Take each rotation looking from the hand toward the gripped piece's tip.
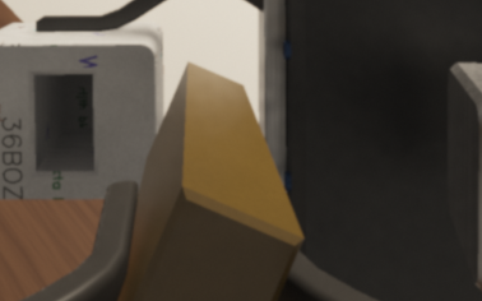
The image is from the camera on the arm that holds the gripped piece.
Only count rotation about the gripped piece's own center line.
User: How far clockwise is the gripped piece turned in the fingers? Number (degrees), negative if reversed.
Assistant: 23.8
